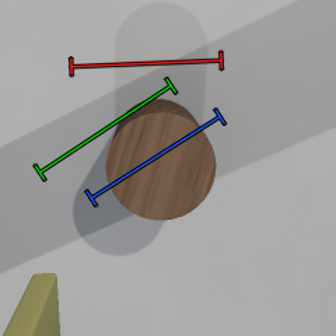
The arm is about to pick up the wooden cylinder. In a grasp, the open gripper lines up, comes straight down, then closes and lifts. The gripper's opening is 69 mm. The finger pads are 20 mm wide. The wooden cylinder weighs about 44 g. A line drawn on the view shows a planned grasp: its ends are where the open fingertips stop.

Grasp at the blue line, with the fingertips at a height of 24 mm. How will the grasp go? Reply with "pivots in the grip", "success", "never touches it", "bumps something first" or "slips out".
success
